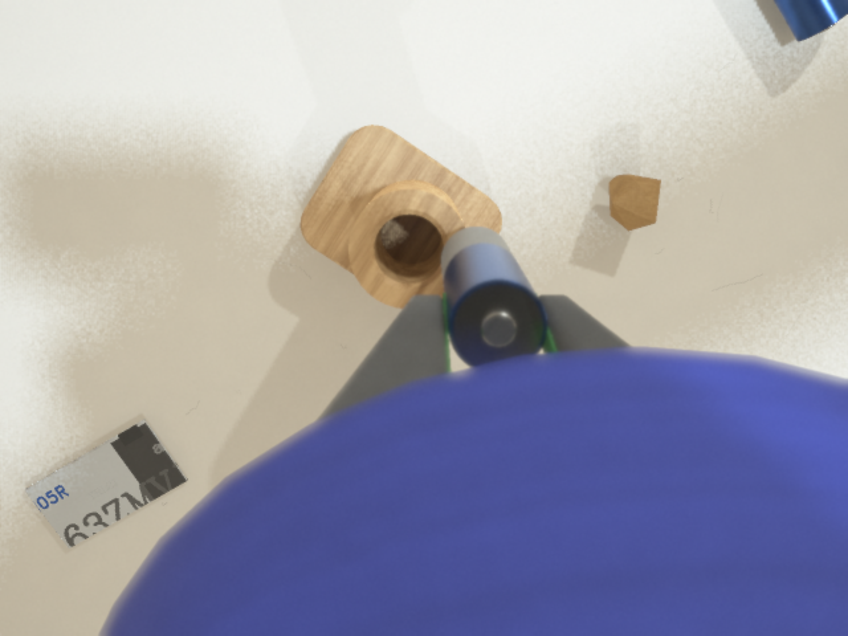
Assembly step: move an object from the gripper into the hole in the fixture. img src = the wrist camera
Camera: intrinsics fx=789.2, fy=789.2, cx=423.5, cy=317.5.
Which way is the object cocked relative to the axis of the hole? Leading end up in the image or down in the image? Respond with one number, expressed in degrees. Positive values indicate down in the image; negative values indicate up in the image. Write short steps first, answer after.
Leading end at (475,260)
50 mm back along its center line: (491,307)
If it were straight, that would be at (491,298)
The difference has a component of 9.2 px down in the image
At about 4.86 px/mm, that's 9.2 / 4.86 = 1.9 mm
Its back end leans asin(1.9 / 50) = 2° that way, so its leading end points up in the image
Final answer: -2

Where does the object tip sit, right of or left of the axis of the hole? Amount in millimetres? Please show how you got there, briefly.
Leading end at (475,260), hole at (408,250)
Gap along the axis ≈ 4.7 mm
Pushed straight in, it lands at (474,257)
Its miss has a component of 65.9 px right
Scale that way ≈ 3.72 px/mm
Offset = 65.9 / 3.72 = 17.7 mm
Final answer: 17.7 mm right

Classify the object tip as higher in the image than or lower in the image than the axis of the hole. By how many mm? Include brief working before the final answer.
Leading end at (475,260), hole at (408,250)
Gap along the axis ≈ 4.7 mm
Pushed straight in, it lands at (474,257)
Its miss has a component of 7.7 px down in the image
Scale that way ≈ 3.7 px/mm
Offset = 7.7 / 3.7 = 2.1 mm
Final answer: 2.1 mm lower
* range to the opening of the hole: 21.2 cm
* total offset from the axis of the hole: 17.8 mm
